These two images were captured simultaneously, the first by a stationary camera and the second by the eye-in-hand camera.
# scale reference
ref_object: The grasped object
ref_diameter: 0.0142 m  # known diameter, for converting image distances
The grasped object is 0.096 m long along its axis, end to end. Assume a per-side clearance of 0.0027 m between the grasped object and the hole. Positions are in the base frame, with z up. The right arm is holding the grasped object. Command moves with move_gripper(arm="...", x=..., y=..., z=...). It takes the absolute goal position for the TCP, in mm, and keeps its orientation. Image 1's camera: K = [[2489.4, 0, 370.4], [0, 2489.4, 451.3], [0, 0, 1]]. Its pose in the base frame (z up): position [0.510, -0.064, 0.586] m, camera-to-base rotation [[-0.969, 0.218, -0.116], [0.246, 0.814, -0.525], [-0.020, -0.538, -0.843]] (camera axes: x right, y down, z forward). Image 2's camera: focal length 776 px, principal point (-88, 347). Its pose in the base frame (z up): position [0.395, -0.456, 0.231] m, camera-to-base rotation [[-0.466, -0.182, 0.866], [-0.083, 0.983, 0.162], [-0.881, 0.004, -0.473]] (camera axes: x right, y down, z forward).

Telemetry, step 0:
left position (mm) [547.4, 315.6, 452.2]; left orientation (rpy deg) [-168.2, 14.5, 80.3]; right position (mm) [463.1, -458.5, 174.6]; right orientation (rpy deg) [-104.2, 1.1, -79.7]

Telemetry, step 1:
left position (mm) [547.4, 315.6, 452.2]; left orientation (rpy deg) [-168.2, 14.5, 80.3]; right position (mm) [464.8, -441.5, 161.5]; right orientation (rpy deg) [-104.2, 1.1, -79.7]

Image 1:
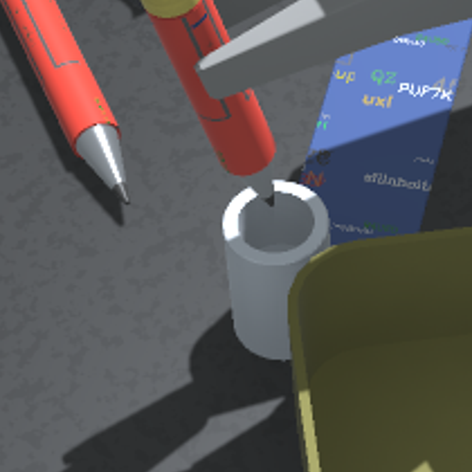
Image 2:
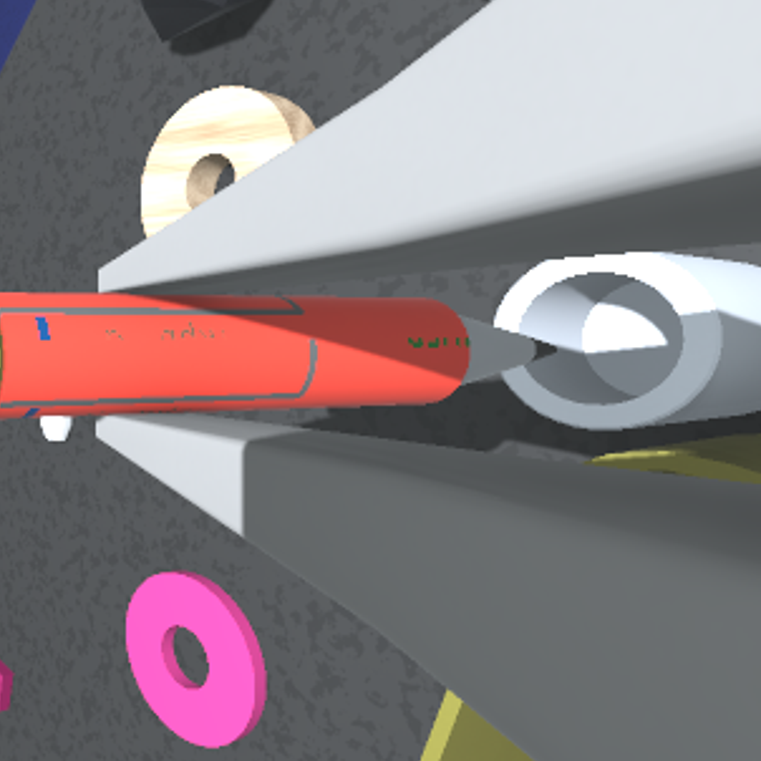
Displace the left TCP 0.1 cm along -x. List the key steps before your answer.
Now at [547.4, 315.6, 452.2]
Move by [-1.0, 0.0, 0.0]
x: 547.4 - 1.0 = 546.4
y: 315.6 + 0.0 = 315.6
z: 452.2 + 0.0 = 452.2
Final answer: move_gripper(arm="left", x=546.4, y=315.6, z=452.2)
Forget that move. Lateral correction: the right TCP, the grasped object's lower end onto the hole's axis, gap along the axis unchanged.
move_gripper(arm="right", x=463.9, y=-443.2, z=161.5)
